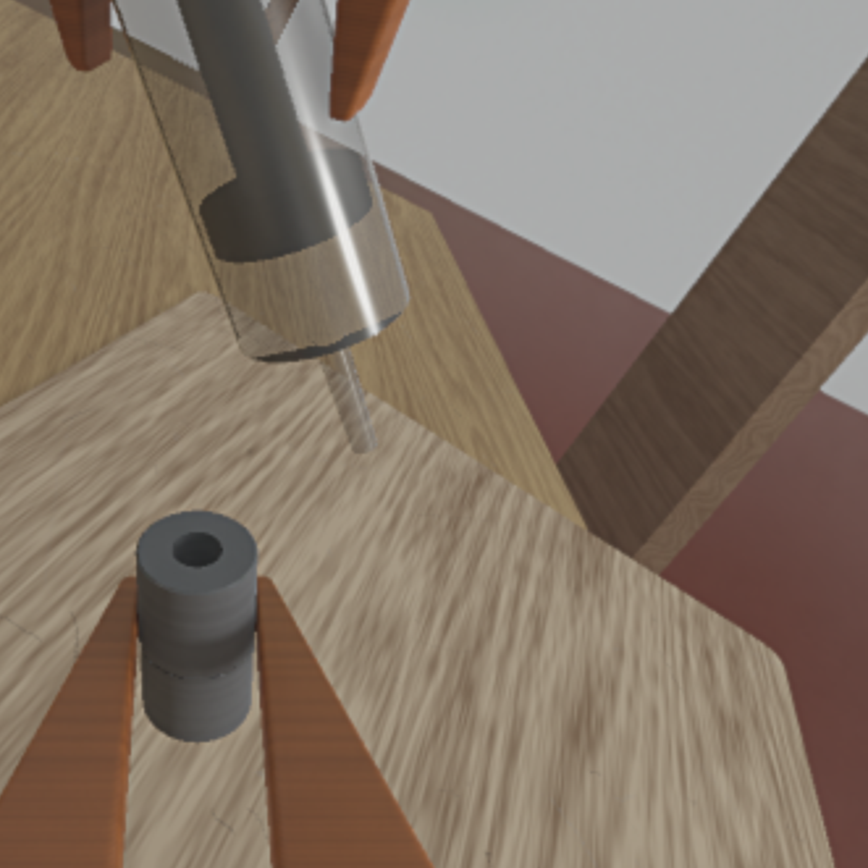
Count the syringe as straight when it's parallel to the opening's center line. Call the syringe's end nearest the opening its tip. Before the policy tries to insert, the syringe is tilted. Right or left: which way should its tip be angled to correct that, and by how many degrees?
Left, 20 degrees
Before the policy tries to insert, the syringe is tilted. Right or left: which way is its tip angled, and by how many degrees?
Right, 20 degrees
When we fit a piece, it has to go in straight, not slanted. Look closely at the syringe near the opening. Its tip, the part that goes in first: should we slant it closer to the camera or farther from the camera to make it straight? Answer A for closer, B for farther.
B
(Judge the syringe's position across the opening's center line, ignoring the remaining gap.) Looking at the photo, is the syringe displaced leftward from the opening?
No
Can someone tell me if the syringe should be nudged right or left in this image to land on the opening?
It should be nudged left.
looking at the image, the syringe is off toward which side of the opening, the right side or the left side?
the right side
